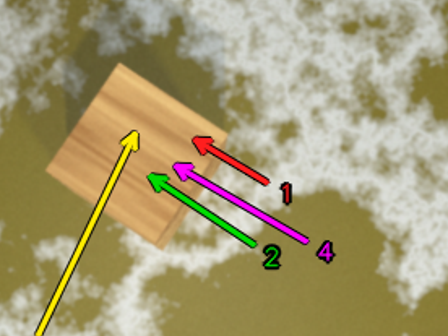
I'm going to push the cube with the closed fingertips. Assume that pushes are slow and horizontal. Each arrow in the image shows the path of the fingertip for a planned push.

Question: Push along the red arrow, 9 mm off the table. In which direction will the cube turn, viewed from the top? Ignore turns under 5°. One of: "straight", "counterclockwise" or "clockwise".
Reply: counterclockwise
